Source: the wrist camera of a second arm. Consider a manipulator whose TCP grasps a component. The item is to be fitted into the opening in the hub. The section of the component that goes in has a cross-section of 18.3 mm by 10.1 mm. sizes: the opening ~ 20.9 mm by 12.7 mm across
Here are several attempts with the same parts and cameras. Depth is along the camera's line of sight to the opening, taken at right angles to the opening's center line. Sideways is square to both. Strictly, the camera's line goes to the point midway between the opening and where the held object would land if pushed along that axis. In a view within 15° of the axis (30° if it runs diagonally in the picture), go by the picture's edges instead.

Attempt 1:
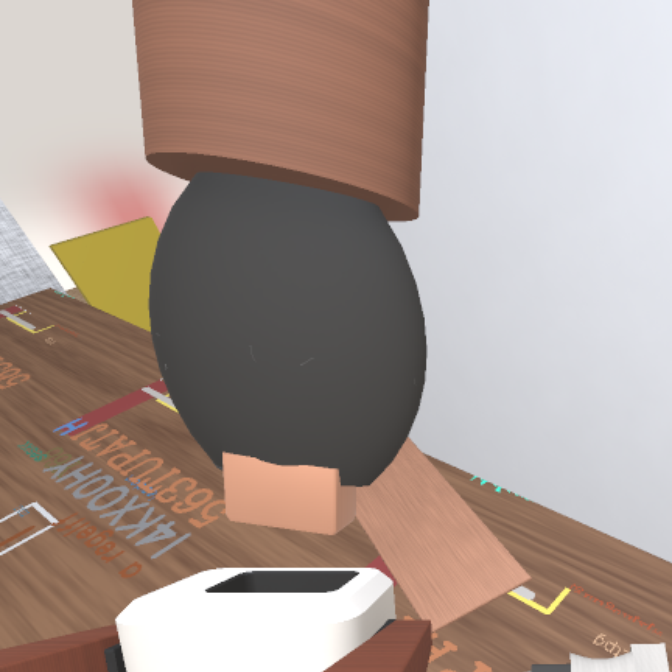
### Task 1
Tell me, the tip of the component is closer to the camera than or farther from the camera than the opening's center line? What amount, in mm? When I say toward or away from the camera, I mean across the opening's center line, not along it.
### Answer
5 mm farther
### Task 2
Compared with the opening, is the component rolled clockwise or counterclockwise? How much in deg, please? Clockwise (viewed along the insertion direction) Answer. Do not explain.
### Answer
0.0°
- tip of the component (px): [294, 520]
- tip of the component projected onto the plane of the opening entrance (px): [300, 573]

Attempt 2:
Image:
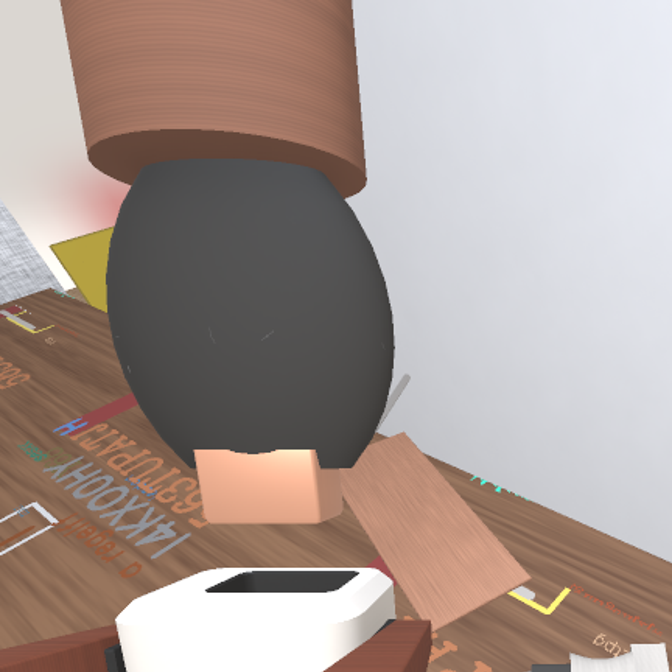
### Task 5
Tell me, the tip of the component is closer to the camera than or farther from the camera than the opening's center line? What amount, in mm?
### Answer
0 mm
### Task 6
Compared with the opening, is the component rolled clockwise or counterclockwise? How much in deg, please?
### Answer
0.0°
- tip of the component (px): [278, 518]
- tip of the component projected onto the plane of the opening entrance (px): [286, 581]

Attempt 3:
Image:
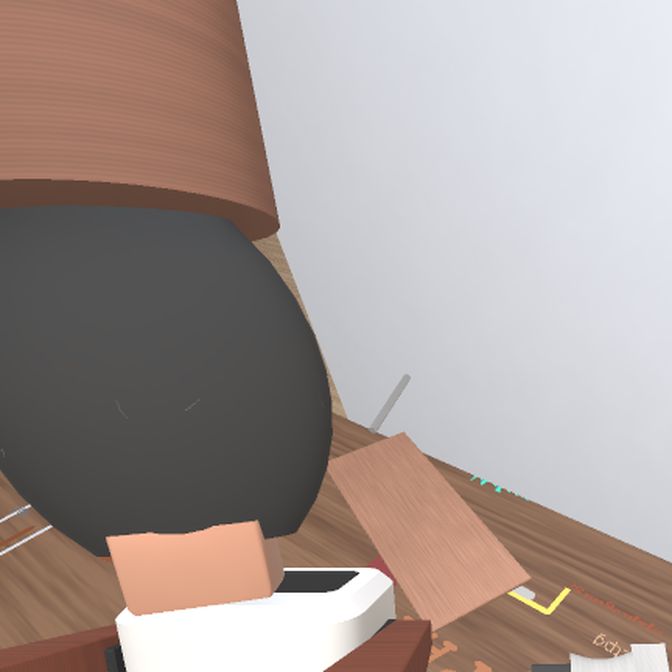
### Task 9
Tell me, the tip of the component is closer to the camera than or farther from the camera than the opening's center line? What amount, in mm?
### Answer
7 mm closer
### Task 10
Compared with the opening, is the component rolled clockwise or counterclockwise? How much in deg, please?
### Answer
15.9° counterclockwise
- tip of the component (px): [214, 596]
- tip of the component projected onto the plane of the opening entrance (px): [215, 601]

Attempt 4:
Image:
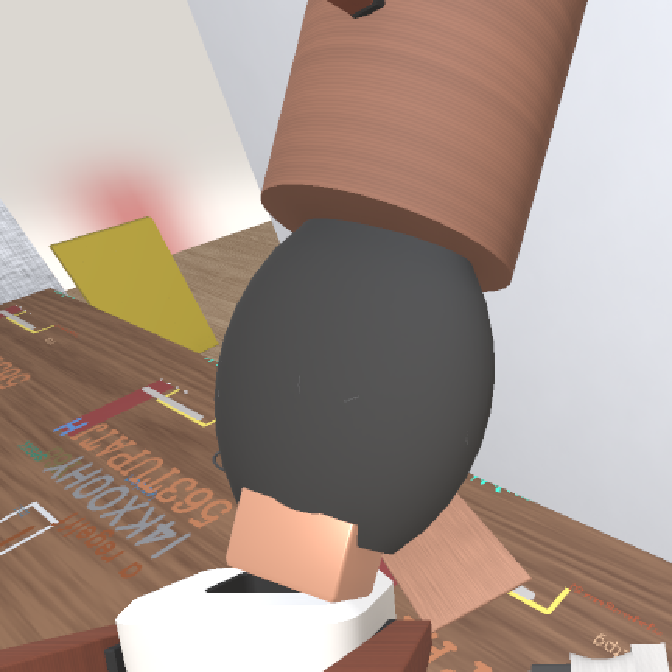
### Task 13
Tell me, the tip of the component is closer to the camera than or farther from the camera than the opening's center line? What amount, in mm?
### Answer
14 mm closer
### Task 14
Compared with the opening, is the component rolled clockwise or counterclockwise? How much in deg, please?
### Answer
13.2° clockwise
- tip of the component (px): [300, 581]
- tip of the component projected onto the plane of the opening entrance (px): [302, 602]

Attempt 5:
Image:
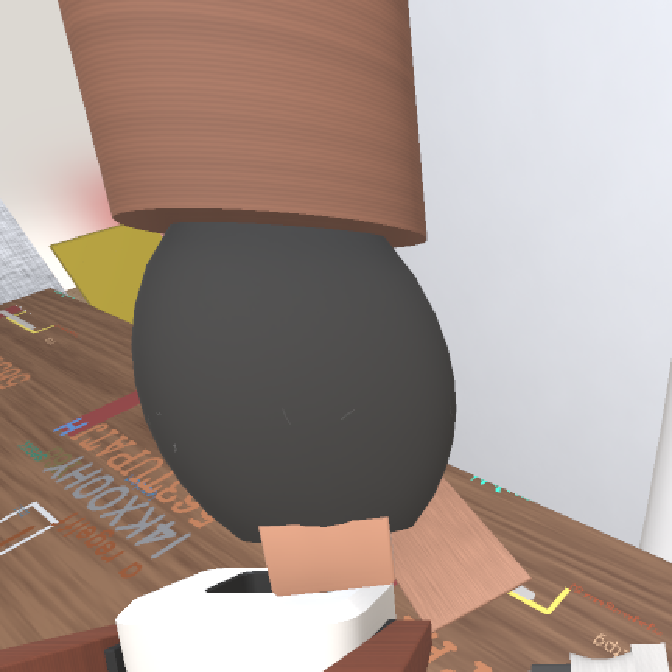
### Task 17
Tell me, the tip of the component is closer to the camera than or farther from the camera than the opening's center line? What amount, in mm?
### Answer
6 mm closer
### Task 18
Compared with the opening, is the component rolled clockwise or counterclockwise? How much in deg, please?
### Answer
16.3° counterclockwise
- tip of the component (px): [338, 578]
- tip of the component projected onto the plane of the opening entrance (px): [339, 584]

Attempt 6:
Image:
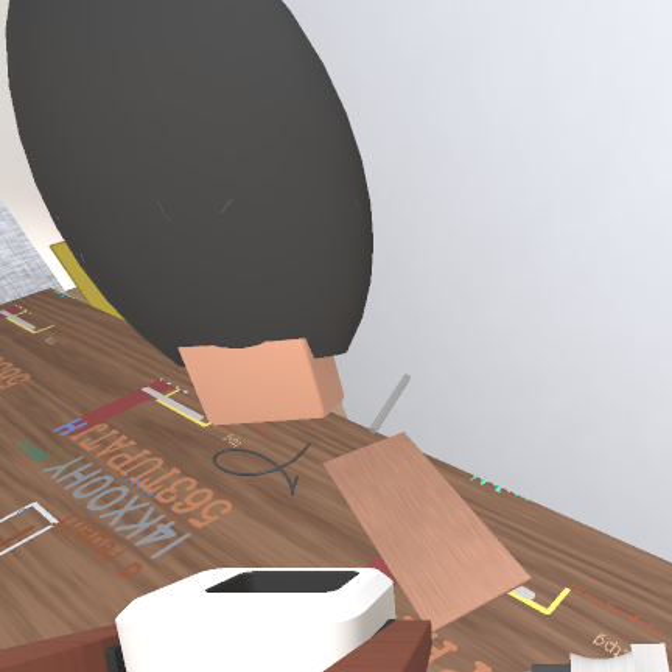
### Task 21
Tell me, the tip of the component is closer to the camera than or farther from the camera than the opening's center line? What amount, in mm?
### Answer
1 mm farther
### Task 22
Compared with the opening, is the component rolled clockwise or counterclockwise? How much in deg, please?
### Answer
0.0°
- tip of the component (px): [280, 412]
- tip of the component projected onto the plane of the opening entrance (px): [300, 578]

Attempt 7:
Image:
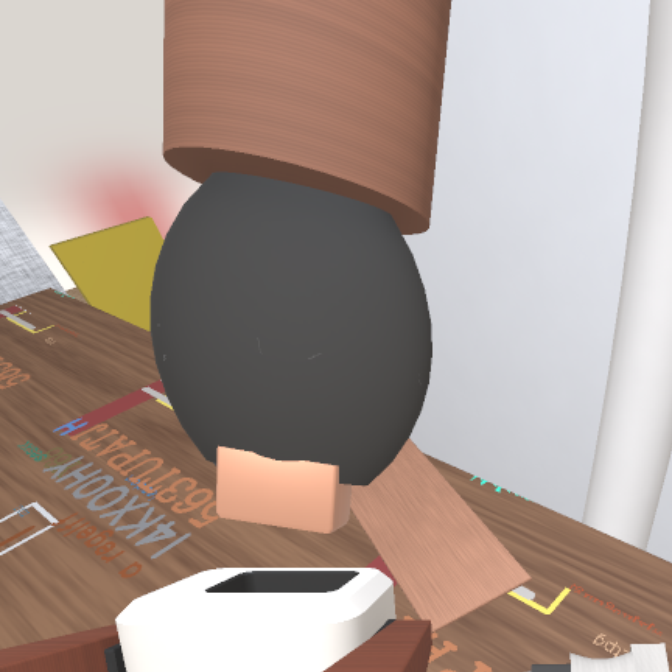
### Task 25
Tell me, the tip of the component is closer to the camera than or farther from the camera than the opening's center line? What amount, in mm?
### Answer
3 mm farther
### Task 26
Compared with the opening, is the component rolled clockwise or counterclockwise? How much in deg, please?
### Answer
4.2° counterclockwise
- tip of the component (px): [286, 520]
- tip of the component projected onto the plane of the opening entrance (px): [293, 576]

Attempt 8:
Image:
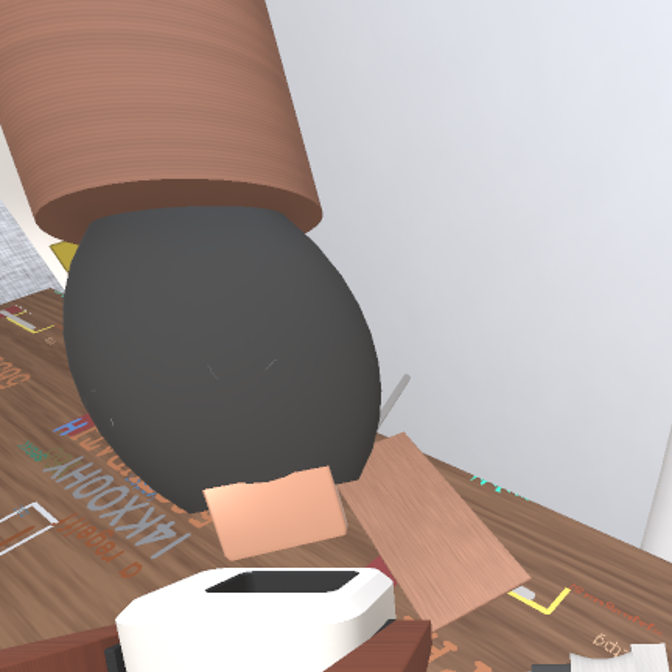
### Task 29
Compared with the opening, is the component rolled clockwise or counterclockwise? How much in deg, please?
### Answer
19.8° counterclockwise
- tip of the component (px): [292, 544]
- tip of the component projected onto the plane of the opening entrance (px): [297, 580]
